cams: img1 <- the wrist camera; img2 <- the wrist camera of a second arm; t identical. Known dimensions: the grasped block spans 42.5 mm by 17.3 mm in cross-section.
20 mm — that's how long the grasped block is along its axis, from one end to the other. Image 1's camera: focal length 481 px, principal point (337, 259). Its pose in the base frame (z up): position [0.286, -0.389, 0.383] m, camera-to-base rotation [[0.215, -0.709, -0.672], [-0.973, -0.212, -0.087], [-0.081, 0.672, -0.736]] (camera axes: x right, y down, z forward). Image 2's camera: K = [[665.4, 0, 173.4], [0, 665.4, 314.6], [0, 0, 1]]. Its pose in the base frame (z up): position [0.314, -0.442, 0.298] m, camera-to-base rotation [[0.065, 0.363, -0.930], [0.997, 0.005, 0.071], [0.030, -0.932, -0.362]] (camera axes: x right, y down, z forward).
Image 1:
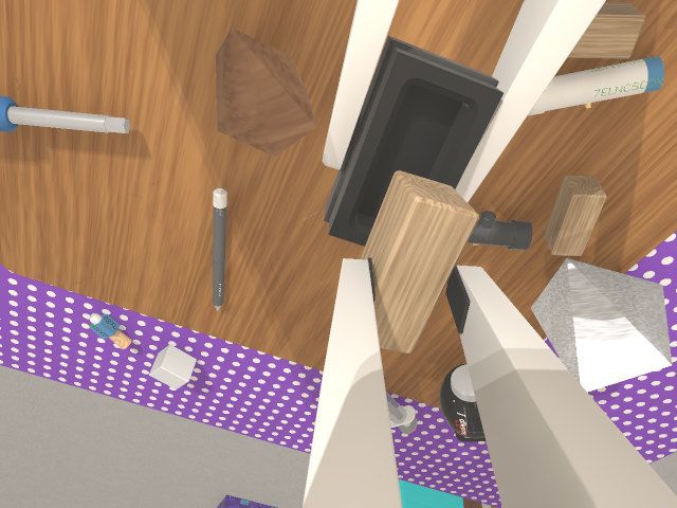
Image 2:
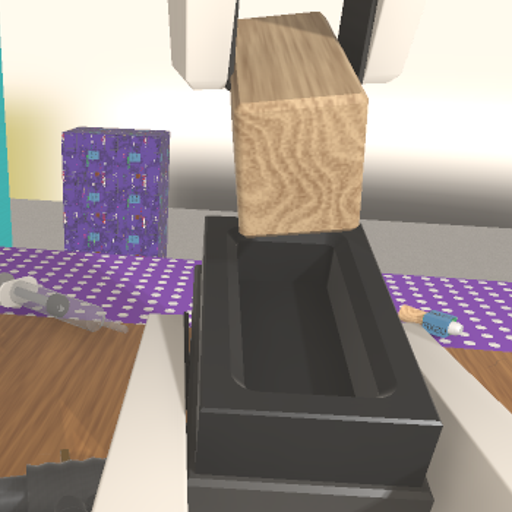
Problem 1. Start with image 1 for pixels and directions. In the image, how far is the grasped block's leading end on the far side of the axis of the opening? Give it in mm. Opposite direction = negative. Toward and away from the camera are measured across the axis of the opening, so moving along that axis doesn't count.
16.0
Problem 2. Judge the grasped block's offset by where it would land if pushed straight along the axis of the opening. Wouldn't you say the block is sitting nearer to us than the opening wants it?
No
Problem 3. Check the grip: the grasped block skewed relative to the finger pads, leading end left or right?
Left
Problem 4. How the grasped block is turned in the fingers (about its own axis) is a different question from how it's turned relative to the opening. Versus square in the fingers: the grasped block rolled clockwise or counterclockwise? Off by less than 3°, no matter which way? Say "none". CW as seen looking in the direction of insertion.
Clockwise
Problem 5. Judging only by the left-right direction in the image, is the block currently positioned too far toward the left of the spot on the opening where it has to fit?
Yes
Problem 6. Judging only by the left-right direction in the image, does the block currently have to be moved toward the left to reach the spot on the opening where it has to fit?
No
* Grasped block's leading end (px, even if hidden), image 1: (394, 246)
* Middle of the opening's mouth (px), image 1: (409, 169)
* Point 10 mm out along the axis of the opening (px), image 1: (413, 182)
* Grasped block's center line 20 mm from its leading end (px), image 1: (413, 283)
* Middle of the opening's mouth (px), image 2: (298, 295)
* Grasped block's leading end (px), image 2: (286, 172)
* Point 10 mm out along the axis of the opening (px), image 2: (307, 239)
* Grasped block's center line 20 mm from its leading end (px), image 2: (286, 51)
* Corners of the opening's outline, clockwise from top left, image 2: (237, 230), (335, 235), (384, 388), (246, 380)
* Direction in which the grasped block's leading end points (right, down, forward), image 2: [0.10, 0.79, 0.61]
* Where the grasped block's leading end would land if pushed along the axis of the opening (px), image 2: (277, 240)
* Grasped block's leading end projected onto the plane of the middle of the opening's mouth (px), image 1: (390, 226)
